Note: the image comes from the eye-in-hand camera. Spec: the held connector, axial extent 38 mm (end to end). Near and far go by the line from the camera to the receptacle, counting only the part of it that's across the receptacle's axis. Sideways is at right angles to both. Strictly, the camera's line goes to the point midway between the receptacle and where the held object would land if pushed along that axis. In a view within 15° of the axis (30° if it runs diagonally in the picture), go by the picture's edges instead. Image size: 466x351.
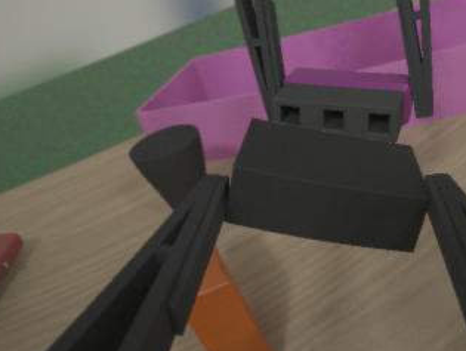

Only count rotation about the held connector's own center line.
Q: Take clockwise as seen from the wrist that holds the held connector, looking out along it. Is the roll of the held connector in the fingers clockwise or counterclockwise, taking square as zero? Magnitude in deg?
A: 11 deg clockwise
